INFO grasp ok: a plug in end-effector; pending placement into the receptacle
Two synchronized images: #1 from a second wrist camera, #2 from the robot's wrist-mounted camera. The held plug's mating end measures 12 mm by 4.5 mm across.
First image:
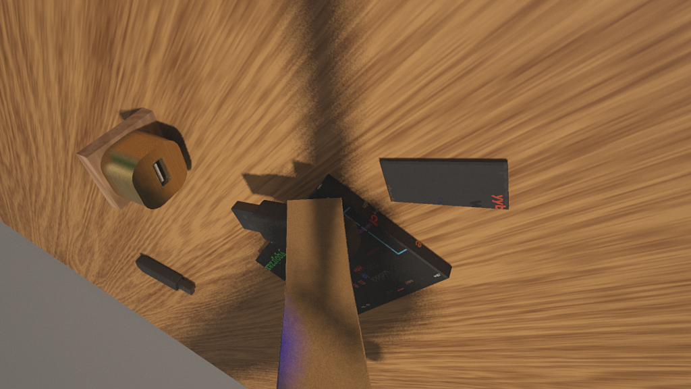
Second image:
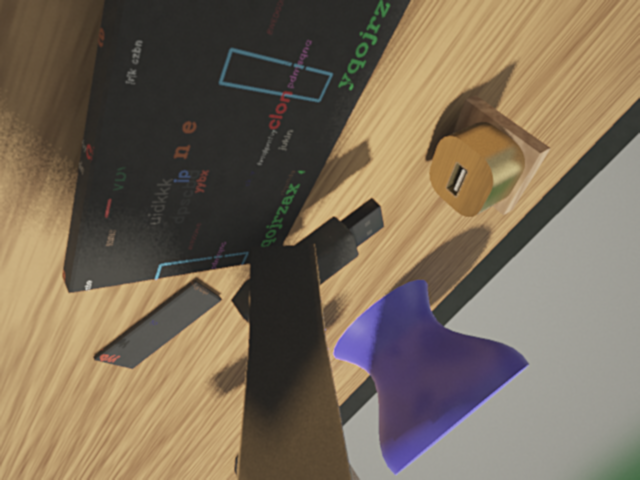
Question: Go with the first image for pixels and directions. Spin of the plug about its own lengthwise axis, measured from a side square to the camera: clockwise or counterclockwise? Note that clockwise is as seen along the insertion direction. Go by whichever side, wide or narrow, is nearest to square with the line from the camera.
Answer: Clockwise
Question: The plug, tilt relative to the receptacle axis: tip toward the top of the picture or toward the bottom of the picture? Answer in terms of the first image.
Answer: Down
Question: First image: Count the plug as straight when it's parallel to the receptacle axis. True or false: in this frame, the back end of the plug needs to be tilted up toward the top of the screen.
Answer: False
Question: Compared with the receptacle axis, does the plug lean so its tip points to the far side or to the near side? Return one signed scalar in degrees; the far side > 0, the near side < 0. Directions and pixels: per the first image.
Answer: +15
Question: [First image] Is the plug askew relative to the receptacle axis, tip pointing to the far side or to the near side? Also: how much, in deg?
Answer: Far side, 15°
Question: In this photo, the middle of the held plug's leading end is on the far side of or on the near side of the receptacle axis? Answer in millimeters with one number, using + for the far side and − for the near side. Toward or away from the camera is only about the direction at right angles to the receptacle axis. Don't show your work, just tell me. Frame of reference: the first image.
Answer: +5
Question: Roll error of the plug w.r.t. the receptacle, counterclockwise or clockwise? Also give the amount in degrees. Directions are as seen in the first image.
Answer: Counterclockwise, 3°
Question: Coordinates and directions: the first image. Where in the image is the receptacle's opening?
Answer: (162, 172)
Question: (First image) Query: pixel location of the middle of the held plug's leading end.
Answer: (240, 214)
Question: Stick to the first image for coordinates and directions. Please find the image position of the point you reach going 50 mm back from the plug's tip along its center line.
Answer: (353, 238)
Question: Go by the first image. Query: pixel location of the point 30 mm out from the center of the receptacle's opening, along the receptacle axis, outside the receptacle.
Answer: (223, 196)
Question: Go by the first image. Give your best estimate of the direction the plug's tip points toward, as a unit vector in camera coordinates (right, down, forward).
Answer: [-0.88, -0.13, 0.46]
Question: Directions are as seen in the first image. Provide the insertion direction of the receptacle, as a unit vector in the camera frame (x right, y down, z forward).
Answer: [-0.92, -0.32, 0.23]
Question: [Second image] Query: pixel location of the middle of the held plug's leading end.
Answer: (378, 212)
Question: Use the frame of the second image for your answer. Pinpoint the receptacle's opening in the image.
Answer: (456, 180)
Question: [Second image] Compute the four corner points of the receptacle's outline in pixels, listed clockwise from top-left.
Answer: (457, 162), (467, 171), (456, 196), (446, 188)
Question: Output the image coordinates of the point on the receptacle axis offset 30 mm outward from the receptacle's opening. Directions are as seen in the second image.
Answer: (390, 214)
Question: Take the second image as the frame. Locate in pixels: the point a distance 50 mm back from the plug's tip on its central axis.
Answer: (242, 314)
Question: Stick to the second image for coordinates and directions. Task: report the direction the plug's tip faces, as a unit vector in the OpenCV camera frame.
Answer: [0.79, -0.59, 0.14]
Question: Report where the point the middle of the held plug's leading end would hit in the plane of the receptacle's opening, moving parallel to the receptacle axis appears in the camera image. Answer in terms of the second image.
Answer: (464, 168)
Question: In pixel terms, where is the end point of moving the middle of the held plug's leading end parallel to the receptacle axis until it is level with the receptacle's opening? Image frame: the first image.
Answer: (164, 184)
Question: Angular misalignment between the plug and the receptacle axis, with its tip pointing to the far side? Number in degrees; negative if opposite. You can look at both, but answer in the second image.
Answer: -14
